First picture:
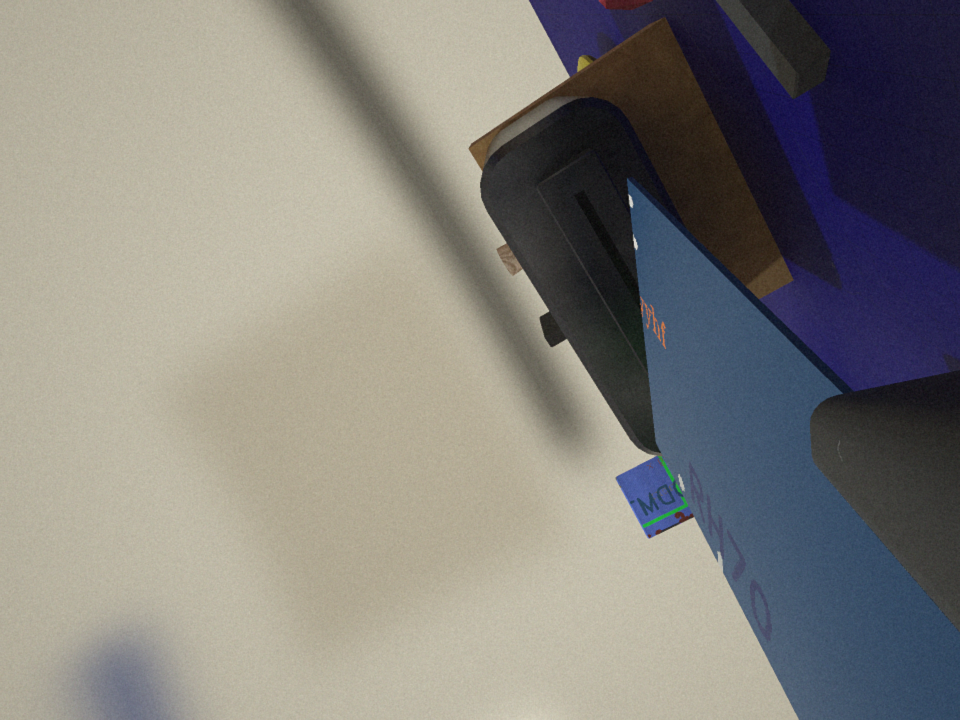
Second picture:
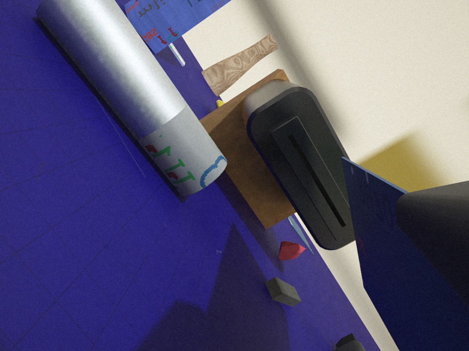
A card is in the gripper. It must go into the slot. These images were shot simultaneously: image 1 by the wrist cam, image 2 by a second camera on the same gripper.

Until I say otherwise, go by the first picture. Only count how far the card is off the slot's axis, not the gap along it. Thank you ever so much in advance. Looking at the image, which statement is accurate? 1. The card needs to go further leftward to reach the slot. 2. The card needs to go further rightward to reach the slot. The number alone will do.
2
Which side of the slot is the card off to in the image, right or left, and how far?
Left, 6 mm
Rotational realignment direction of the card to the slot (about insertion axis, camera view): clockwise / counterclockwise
counterclockwise
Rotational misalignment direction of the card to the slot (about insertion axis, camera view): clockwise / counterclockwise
clockwise
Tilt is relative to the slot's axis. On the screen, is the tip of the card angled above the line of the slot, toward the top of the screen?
Yes
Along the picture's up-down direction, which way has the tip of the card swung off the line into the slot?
Upward
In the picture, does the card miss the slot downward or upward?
It misses upward in the picture.
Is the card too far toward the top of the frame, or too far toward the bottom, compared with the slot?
Too far toward the top
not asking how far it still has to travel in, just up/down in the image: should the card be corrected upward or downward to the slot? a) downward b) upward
a
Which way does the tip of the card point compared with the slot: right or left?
Left
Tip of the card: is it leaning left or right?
Left.
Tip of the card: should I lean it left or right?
Right.
